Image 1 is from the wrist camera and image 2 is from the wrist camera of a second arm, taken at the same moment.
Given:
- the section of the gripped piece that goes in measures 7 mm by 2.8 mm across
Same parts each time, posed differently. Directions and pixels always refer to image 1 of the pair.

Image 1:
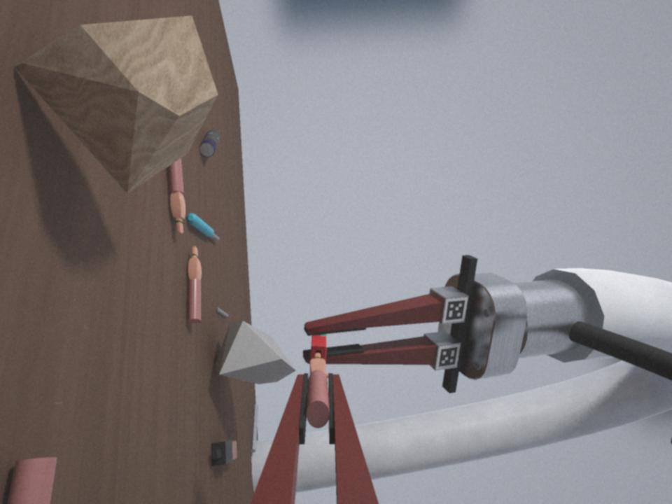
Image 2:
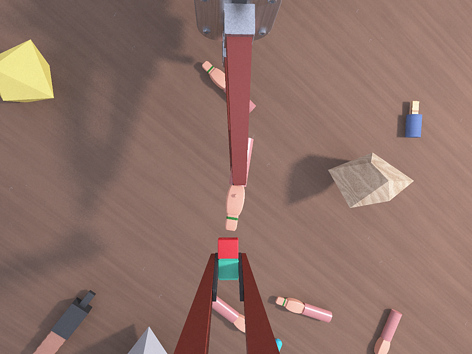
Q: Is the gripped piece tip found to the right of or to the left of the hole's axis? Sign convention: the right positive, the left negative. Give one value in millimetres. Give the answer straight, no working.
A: -0.3
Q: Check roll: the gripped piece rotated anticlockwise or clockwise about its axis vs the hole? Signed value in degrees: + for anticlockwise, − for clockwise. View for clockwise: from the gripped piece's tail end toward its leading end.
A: 3
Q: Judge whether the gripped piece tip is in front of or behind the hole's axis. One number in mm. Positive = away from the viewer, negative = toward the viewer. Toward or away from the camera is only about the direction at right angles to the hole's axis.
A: -1.4
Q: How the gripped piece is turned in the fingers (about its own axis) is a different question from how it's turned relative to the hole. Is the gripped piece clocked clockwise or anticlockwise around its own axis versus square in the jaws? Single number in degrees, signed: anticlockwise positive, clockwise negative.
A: 0
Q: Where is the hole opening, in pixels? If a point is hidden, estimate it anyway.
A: (318, 356)

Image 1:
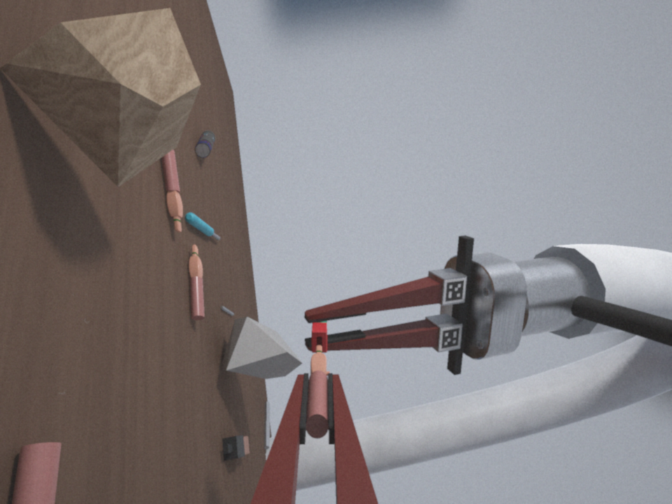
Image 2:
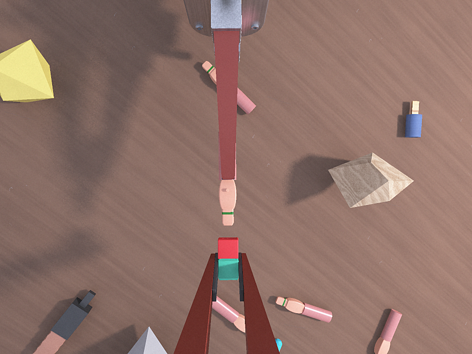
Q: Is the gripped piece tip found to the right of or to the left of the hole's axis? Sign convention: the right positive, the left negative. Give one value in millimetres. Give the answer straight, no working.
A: 0.0
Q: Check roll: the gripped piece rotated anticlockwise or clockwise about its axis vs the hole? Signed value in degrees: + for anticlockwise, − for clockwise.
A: 0
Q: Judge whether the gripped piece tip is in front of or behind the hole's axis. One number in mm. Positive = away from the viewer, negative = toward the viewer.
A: 0.0
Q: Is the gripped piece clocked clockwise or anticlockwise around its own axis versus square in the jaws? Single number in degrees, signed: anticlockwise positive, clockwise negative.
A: 0
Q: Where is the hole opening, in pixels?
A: (319, 342)

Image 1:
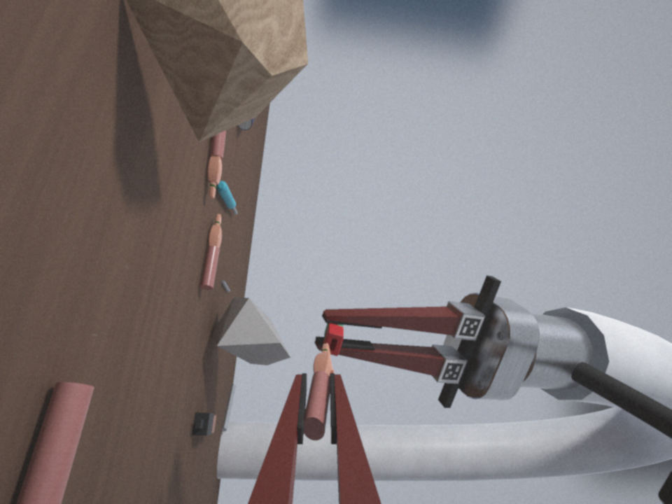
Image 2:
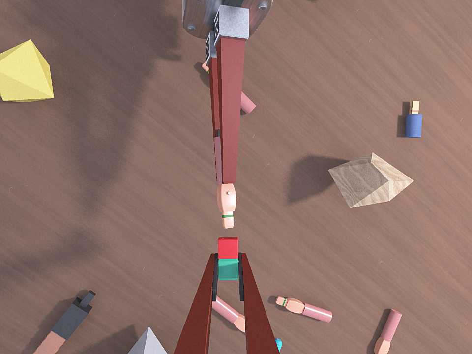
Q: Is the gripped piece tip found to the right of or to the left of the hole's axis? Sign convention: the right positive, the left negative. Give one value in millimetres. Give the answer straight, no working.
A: -3.2
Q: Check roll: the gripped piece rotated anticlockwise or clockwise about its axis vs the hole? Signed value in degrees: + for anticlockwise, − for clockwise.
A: 26
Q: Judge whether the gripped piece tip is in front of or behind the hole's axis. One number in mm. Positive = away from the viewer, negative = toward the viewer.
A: -1.0
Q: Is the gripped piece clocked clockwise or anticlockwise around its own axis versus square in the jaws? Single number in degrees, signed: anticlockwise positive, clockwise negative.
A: 11
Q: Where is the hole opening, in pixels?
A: (333, 344)

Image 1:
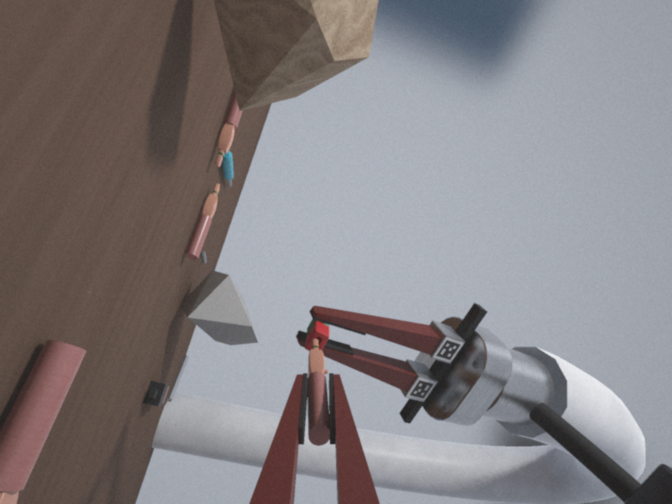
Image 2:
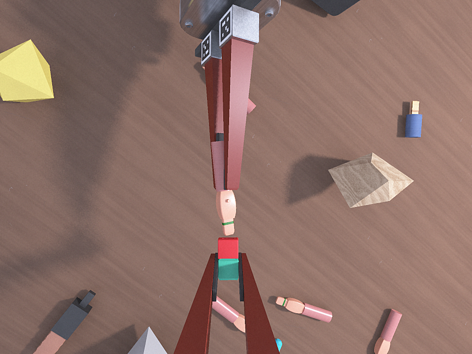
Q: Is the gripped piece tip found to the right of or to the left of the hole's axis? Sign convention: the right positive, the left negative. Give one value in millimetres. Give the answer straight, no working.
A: -1.1
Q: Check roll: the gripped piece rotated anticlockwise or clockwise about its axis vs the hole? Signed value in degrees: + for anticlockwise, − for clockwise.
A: 25
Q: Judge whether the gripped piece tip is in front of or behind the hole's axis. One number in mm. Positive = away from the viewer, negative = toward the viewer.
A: -1.1
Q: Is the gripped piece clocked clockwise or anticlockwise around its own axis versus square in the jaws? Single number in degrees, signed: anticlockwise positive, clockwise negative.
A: -3
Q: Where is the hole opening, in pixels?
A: (317, 343)

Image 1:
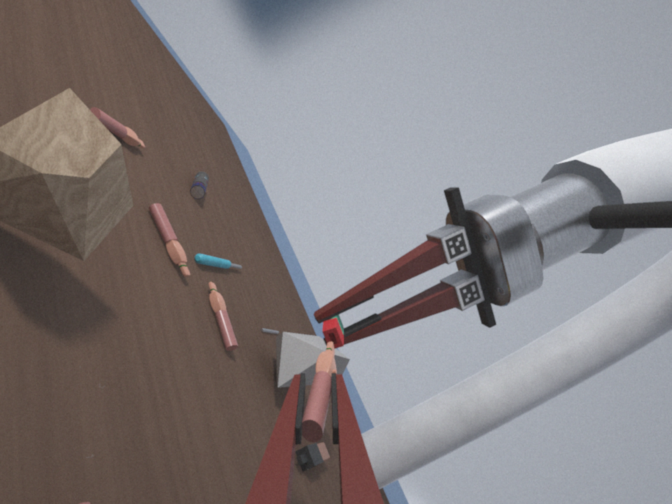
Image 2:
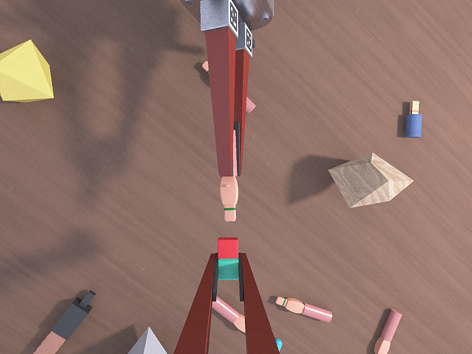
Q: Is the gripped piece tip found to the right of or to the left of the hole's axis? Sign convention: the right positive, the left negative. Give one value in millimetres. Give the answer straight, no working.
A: -0.6
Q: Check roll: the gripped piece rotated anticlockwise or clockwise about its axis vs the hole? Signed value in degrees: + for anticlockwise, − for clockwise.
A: -10
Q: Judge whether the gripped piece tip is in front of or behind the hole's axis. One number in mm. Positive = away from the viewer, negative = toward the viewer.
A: -1.3
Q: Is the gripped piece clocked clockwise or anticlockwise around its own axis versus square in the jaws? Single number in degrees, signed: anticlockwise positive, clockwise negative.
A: 11
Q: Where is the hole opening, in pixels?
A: (333, 338)
